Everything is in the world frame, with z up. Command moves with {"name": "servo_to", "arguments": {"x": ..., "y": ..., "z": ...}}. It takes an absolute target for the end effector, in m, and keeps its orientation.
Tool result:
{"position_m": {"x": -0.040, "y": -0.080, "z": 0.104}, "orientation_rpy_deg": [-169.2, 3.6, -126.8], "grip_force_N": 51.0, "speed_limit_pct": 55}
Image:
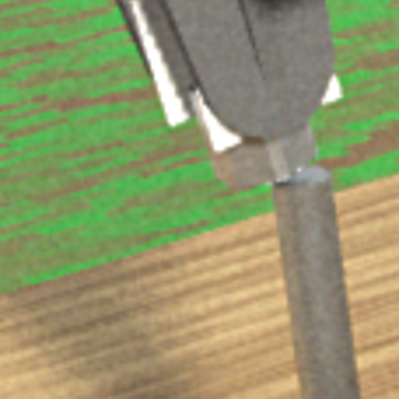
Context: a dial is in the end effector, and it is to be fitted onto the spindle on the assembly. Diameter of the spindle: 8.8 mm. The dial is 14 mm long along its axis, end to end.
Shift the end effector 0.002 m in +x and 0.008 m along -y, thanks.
{"name": "servo_to", "arguments": {"x": -0.038, "y": -0.088, "z": 0.104}}
